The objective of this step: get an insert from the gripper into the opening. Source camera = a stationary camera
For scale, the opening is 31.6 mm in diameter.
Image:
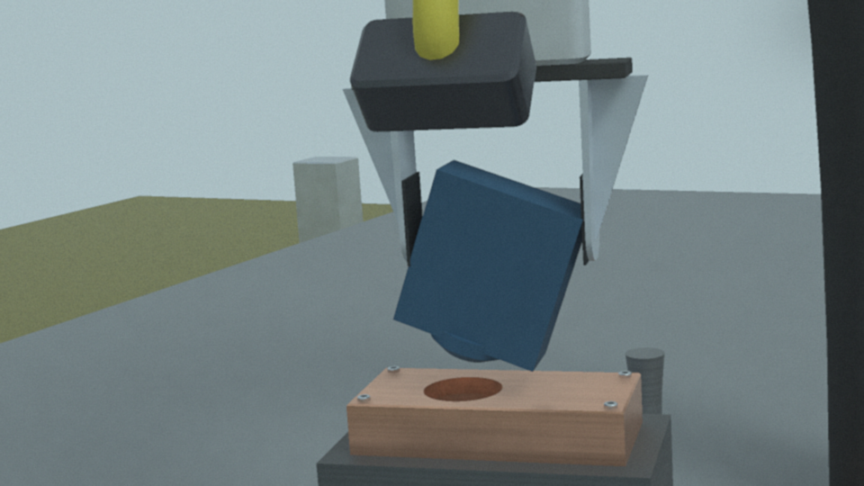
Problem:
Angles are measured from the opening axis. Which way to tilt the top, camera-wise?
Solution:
Away from the camera.
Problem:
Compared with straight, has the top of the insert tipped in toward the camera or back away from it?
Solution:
It has tipped 5.9 degrees in toward the camera.
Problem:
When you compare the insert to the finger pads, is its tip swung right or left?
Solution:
left
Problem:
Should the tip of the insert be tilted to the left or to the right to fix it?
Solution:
The tip should be tilted to the right.
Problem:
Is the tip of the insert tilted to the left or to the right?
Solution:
The tip is tilted to the left.
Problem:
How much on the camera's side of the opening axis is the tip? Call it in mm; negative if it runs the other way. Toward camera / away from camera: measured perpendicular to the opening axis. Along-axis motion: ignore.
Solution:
-0.3
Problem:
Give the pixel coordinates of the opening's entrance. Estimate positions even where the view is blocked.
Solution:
(463, 388)
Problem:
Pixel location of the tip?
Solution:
(465, 352)
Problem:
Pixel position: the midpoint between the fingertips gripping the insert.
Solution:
(501, 259)
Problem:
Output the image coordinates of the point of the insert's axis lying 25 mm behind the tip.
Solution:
(483, 294)
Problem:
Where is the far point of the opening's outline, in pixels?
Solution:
(462, 377)
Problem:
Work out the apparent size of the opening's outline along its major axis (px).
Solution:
79
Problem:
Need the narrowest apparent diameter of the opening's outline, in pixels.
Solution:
24
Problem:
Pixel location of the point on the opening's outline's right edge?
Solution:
(502, 386)
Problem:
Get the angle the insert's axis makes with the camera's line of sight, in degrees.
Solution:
69.4
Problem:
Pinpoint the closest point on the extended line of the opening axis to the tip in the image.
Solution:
(460, 352)
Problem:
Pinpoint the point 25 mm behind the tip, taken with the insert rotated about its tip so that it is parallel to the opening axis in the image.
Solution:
(461, 290)
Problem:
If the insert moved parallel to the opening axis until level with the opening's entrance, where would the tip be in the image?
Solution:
(467, 388)
